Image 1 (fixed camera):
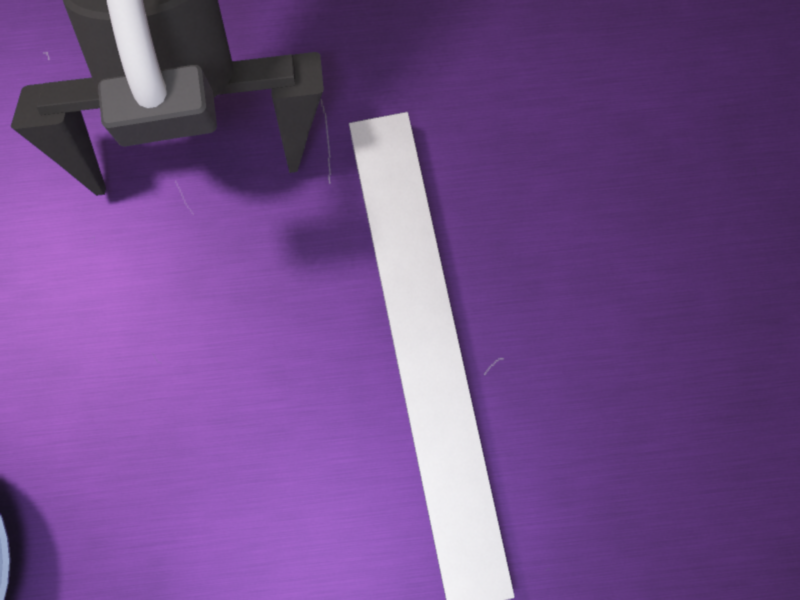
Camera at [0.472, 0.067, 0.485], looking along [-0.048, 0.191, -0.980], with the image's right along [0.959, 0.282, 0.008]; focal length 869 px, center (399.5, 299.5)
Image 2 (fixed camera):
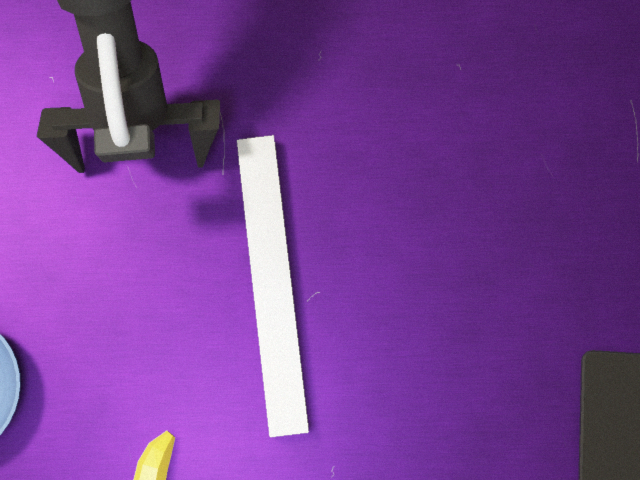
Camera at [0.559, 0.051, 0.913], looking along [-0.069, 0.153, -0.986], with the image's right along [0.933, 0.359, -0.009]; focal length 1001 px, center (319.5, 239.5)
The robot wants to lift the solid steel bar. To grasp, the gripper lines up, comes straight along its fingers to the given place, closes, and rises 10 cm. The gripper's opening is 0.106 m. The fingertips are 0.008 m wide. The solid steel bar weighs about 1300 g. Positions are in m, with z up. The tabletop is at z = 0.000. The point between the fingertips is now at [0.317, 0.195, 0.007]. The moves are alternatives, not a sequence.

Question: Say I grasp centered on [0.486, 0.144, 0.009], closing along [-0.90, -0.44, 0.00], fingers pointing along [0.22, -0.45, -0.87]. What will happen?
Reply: It's held firmly, and lifts cleanly.

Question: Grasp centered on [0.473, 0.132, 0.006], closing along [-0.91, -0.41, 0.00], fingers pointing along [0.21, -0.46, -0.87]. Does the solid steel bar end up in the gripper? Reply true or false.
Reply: true

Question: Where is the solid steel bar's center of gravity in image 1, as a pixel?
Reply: [426, 350]

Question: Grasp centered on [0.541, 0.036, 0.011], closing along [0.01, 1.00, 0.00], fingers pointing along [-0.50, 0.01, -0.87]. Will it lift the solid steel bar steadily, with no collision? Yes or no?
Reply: No

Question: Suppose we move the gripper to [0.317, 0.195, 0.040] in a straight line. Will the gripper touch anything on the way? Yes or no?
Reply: No

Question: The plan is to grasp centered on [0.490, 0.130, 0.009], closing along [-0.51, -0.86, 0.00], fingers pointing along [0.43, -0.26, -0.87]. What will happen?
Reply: It slips out of the fingers as they lift.
